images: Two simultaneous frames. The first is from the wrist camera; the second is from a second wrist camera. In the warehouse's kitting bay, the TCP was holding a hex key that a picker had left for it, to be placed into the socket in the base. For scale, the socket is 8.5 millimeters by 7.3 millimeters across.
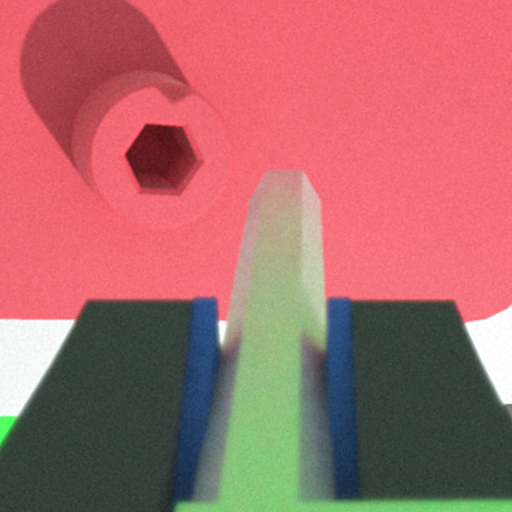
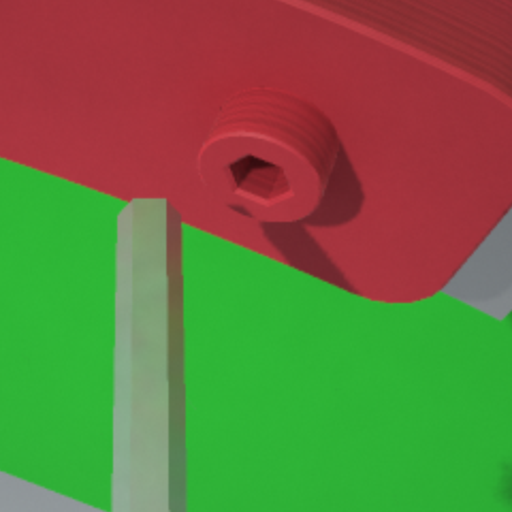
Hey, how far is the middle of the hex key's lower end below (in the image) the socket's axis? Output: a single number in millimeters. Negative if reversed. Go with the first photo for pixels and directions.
2.9
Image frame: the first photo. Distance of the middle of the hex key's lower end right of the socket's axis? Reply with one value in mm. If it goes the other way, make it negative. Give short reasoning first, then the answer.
Leading end at (284, 199), socket at (162, 158)
Gap along the axis ≈ 12.1 mm
Pushed straight in, it lands at (249, 175)
Its miss has a component of 86.4 px right
Scale that way ≈ 8.5 px/mm
Offset = 86.4 / 8.5 = 10.2 mm
So: 10.2
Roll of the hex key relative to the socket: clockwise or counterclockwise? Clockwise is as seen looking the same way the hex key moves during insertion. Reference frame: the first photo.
Counterclockwise
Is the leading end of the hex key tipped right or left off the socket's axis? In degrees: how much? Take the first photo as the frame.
21 degrees right
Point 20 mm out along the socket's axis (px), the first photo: (213, 199)
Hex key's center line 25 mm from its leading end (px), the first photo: (279, 268)
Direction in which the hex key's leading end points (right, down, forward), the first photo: [-0.04, -0.35, 0.93]
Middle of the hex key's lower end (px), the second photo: (149, 212)
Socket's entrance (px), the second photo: (258, 180)
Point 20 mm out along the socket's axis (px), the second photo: (207, 301)
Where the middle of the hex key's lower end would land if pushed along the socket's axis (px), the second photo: (183, 144)
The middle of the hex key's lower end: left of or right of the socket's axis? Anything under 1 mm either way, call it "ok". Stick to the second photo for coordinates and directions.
Left
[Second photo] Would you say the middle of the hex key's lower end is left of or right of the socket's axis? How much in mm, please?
10.6 mm left
